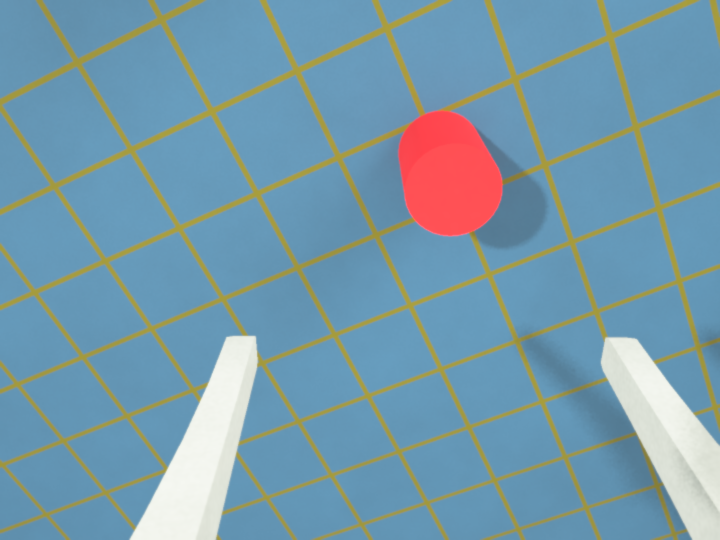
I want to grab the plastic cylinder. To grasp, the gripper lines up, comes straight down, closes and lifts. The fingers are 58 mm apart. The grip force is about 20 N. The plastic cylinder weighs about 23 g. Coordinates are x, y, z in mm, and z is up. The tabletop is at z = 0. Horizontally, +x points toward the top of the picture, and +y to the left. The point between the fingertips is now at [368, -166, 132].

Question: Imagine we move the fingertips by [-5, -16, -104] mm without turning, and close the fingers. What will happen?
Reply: It's held firmly, and lifts cleanly.

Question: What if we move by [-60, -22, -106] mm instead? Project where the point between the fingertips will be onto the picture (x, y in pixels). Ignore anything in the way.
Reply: [459, 330]

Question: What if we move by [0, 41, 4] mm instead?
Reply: [182, 360]

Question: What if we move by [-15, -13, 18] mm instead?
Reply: [523, 499]
